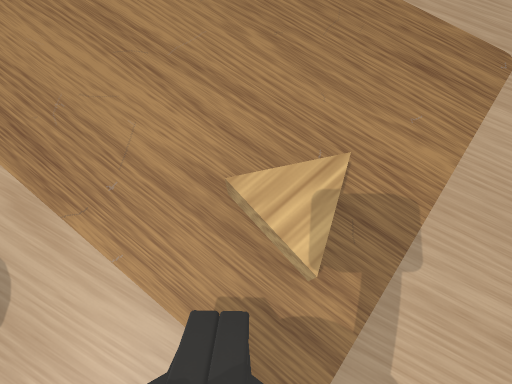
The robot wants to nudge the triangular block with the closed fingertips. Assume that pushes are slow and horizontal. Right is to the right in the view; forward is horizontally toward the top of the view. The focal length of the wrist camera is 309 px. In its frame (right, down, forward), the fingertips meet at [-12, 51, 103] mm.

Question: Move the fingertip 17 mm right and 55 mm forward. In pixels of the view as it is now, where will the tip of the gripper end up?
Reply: [269, 190]

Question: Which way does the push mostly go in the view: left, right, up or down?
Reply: up

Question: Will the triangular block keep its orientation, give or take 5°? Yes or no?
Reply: No

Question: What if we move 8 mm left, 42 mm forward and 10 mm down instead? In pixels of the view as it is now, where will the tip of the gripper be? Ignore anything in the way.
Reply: [205, 229]

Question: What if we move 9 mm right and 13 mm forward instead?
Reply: [246, 302]
